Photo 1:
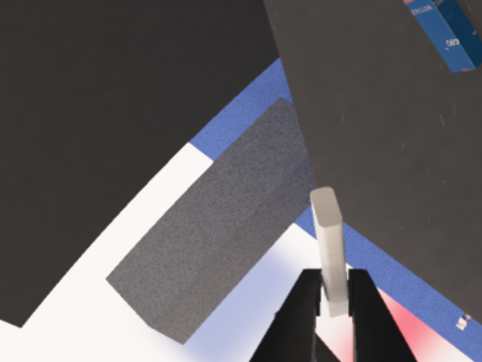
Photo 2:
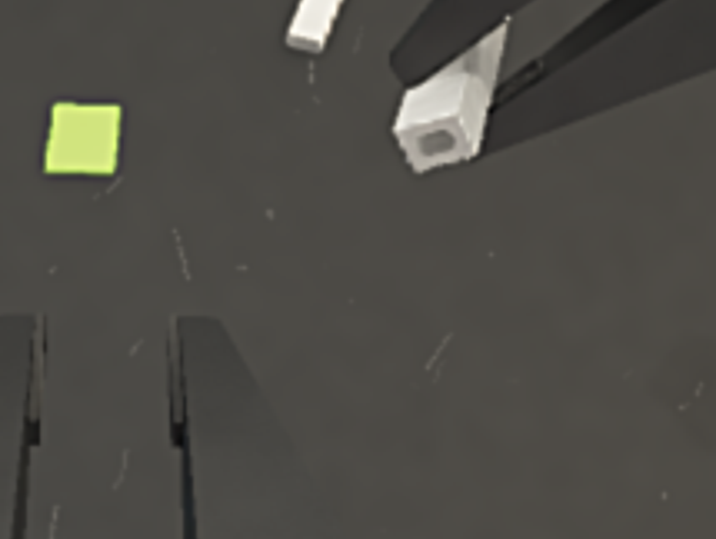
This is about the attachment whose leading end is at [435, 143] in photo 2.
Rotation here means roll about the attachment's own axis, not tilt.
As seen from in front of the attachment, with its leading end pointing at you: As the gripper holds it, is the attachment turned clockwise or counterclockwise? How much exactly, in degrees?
clockwise, 14 degrees

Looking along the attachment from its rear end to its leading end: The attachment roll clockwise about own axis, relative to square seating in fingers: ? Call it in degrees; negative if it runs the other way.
-14

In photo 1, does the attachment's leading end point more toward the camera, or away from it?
away

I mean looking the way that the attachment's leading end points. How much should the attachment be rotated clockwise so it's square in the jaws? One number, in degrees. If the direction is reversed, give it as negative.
14
